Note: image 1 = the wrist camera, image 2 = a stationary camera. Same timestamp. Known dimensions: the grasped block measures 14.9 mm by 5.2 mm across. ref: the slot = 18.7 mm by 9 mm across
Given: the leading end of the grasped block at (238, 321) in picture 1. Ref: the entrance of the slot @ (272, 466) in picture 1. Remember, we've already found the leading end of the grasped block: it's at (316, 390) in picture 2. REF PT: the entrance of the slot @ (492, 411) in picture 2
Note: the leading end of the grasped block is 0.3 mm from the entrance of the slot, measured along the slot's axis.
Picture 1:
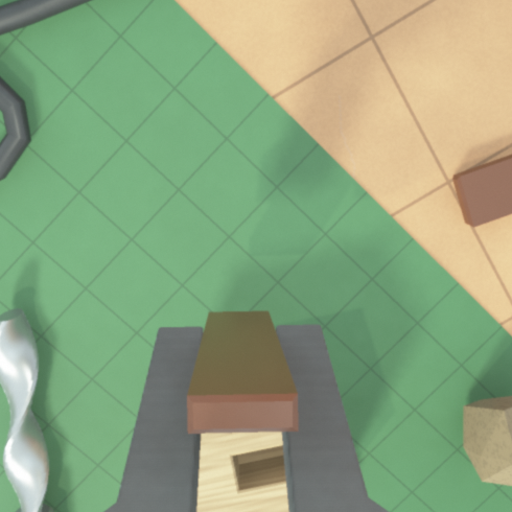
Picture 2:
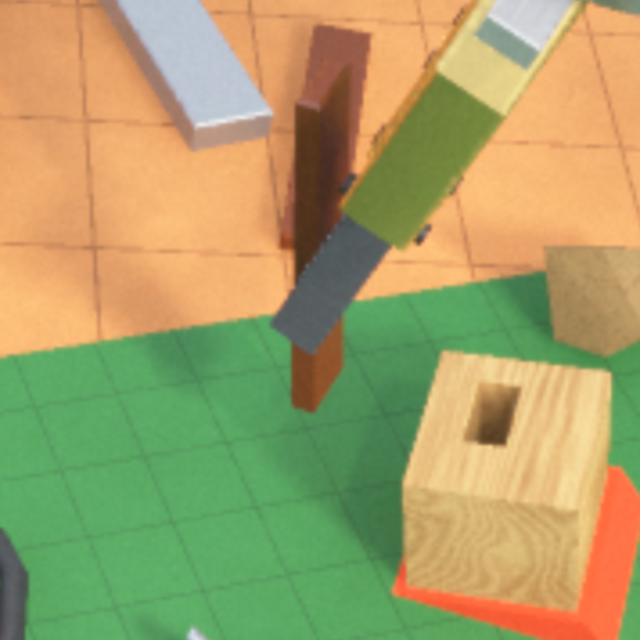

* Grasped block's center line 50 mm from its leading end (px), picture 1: (240, 363)
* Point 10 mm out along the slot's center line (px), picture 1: (274, 478)
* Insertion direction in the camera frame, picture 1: [-0.01, 0.00, 1.00]
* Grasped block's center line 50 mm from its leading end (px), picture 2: (320, 210)
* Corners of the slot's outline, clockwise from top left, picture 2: (479, 378), (521, 384), (505, 445), (462, 439)
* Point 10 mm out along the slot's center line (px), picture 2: (492, 376)
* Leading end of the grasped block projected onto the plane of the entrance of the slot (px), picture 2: (316, 391)
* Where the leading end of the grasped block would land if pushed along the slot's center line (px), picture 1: (238, 321)

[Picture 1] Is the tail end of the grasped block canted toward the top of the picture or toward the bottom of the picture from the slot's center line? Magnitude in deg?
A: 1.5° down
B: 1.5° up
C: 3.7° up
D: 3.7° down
D

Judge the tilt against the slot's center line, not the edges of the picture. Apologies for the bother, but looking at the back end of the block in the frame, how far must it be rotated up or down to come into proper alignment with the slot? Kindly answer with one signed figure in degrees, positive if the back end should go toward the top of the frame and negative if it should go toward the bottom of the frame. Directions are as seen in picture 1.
+3.7°

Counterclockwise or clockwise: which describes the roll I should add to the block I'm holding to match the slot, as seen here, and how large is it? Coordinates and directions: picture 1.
Counterclockwise, 10.6°.

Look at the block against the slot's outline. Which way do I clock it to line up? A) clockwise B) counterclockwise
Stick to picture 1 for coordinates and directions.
B

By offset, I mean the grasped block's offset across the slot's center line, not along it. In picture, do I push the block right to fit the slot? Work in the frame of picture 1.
Yes

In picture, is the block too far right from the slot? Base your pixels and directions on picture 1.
No

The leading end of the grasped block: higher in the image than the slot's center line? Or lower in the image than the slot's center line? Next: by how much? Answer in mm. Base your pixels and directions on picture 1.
Higher, 36.4 mm

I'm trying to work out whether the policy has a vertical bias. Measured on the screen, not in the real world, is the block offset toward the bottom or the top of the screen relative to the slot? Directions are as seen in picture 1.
Top

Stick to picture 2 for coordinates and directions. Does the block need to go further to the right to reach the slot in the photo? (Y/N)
Y

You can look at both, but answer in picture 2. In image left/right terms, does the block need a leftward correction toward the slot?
No
